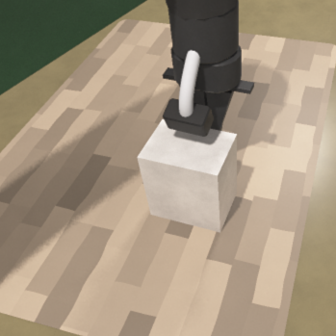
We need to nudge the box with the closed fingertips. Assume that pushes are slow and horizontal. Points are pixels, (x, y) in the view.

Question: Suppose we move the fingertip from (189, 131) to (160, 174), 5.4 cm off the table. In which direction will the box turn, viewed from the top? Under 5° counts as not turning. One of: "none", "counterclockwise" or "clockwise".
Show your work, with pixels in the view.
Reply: In the view, it goes mostly down.
The center of mass is at (191, 176).
The push's line passes left of the center of mass.
Pushing down, left of the center of mass, turns it counterclockwise.
Answer: counterclockwise
